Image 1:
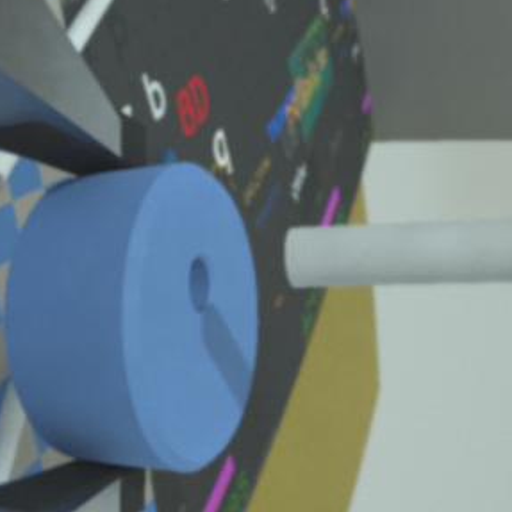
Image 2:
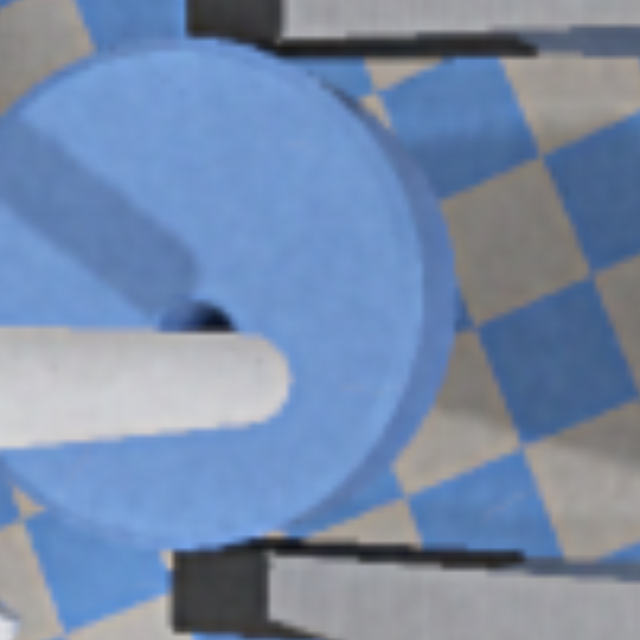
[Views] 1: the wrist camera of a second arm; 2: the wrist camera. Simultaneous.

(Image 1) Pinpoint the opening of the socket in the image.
(202,285)

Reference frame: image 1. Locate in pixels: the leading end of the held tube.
(293,257)

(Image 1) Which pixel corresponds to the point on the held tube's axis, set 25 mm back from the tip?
(480,251)

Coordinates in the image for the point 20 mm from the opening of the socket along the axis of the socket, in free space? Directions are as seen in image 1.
(325,281)

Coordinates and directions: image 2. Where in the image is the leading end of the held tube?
(246,379)

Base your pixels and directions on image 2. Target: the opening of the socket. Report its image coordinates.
(192,345)

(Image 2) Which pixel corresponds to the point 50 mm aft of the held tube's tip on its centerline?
(67,385)

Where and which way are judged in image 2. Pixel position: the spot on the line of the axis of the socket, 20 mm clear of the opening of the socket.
(132,344)

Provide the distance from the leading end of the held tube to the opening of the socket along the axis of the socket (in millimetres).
18.0 mm

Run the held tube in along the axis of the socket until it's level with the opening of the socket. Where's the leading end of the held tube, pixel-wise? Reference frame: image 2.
(293,377)

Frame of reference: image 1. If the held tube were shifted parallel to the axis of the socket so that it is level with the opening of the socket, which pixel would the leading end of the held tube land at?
(174,262)

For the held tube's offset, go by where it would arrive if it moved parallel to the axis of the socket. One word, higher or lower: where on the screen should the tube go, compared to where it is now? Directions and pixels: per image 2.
higher

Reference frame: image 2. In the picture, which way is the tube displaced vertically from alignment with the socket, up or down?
Down
